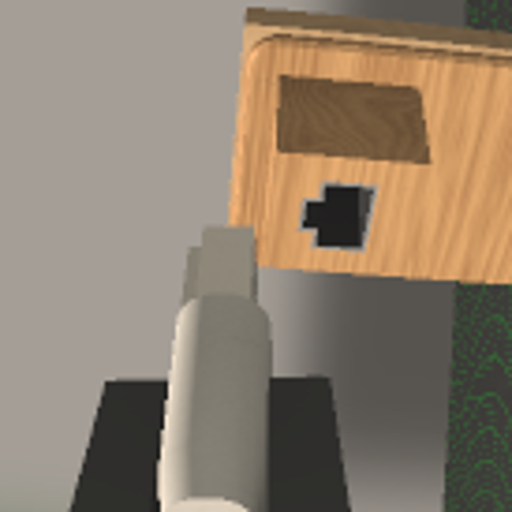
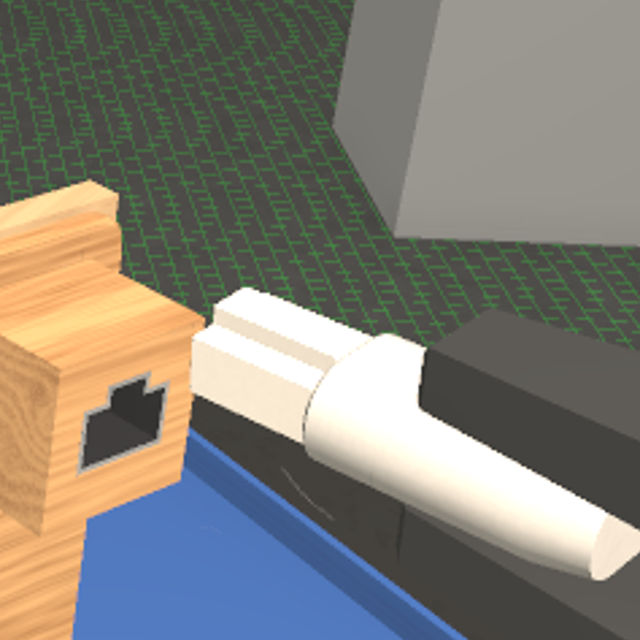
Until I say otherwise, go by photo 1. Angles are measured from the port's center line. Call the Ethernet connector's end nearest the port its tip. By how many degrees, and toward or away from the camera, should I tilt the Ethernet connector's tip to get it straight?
5 degrees, toward the camera.
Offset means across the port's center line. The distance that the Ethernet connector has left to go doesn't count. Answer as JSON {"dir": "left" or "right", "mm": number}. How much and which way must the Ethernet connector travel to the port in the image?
{"dir": "right", "mm": 15.3}
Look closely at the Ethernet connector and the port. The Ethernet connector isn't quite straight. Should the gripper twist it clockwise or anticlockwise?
clockwise
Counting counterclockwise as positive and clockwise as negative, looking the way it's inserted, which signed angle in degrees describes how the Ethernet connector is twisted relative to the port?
7°
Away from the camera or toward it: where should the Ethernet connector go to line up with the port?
Away from it
